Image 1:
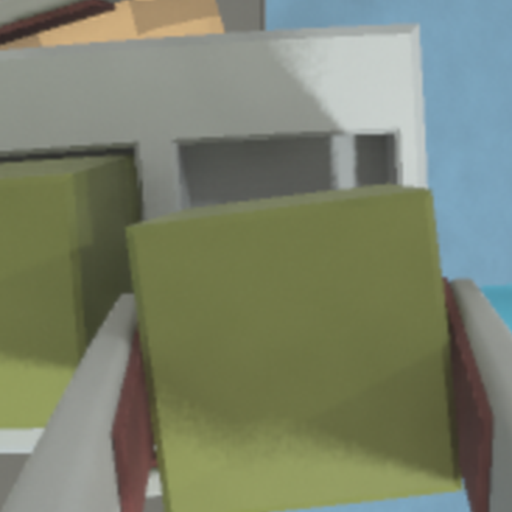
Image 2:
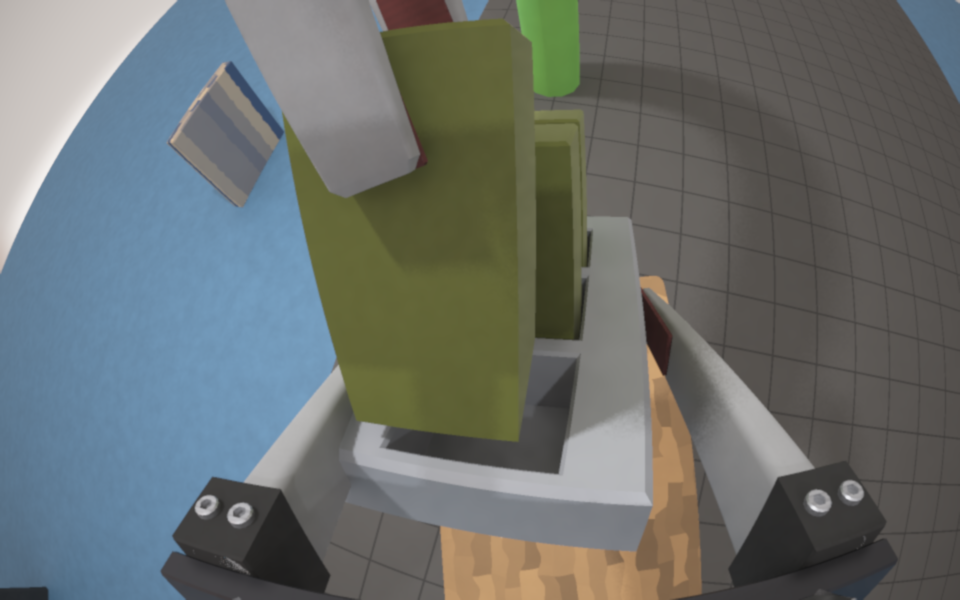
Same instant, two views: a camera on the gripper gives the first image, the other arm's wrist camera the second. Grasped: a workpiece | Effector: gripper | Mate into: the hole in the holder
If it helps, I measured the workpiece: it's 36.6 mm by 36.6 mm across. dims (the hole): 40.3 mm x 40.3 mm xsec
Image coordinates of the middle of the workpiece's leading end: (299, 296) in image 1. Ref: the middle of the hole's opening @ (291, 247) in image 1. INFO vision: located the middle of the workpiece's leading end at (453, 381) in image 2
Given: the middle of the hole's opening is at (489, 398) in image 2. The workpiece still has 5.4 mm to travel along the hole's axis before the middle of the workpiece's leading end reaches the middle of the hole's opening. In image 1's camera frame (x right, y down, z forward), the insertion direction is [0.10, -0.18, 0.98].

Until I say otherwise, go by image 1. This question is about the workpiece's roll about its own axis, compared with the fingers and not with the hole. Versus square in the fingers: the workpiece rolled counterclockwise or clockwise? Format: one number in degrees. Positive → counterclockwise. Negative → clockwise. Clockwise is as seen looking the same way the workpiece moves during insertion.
4.2
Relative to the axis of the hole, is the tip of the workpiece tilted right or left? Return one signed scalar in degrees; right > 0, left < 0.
0.8
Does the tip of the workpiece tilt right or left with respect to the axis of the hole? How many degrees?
Right, 0.8 degrees
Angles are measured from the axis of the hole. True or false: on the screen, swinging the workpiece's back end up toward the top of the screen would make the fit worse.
True
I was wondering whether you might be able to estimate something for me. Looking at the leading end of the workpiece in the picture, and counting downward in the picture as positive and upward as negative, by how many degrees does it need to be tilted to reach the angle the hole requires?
-3.0°
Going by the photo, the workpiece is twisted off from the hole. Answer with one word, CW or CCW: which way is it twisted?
CCW
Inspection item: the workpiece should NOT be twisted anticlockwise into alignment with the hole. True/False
True
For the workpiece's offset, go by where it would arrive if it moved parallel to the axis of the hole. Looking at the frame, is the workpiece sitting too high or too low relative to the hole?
Too low
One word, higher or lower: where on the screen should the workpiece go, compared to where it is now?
higher
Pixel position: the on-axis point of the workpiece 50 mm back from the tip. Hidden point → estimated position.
(298, 332)
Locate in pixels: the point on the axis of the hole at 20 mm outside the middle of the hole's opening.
(292, 260)
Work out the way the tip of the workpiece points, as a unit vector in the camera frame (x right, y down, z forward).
[0.11, -0.13, 0.99]
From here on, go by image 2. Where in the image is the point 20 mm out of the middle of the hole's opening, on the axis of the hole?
(480, 332)
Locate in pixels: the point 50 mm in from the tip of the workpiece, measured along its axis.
(432, 178)
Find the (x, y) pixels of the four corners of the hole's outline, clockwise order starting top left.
(440, 345), (577, 355), (558, 471), (384, 445)
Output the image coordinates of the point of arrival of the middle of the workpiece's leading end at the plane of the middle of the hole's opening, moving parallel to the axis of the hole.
(456, 397)
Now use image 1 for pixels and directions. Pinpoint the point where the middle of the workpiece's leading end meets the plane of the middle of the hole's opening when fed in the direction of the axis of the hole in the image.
(299, 291)
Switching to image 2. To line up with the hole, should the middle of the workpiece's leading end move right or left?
Right
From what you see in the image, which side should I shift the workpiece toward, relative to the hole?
The right
